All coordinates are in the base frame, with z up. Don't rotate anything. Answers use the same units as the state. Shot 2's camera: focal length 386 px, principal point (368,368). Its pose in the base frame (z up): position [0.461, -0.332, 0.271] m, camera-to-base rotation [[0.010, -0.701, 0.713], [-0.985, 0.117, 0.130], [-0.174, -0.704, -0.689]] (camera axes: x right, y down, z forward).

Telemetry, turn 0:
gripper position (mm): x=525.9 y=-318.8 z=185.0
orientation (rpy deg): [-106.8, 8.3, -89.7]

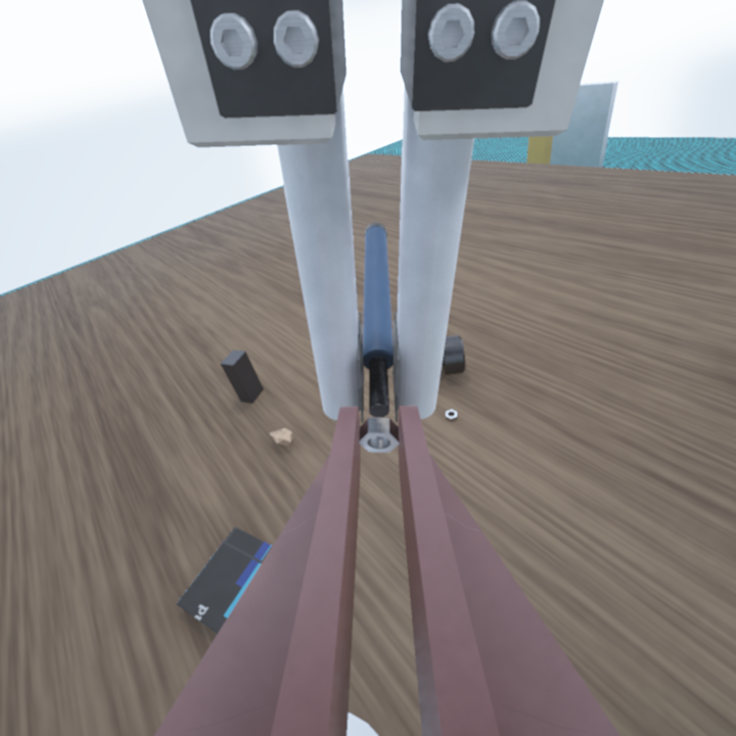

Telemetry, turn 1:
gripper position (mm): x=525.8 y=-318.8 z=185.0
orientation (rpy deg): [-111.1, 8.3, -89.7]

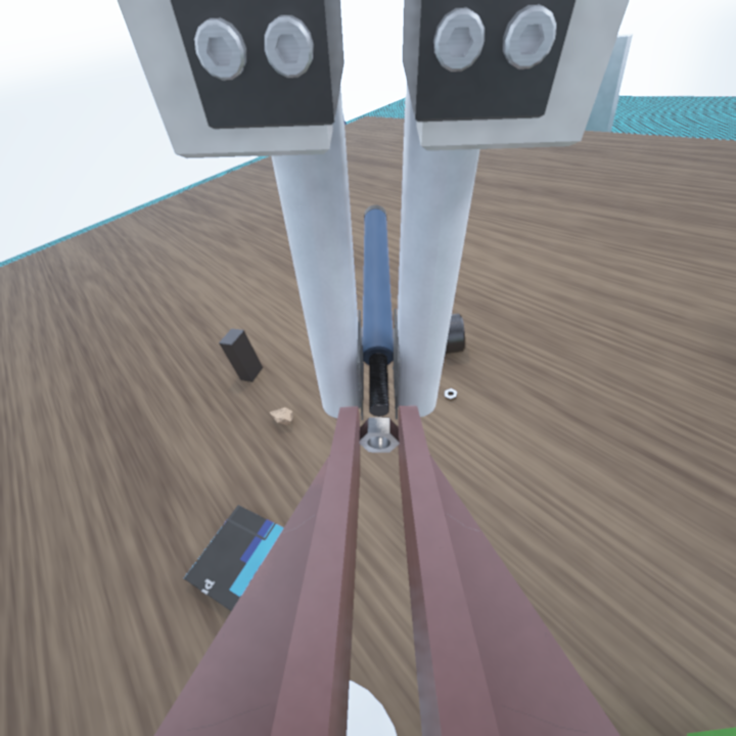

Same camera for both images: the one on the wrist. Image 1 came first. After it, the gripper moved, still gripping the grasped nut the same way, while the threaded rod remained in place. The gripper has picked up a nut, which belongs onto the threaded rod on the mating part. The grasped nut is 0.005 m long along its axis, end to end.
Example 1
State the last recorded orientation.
[-111.1, 8.3, -89.7]
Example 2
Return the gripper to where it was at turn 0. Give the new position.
x=525.9 y=-318.8 z=185.0
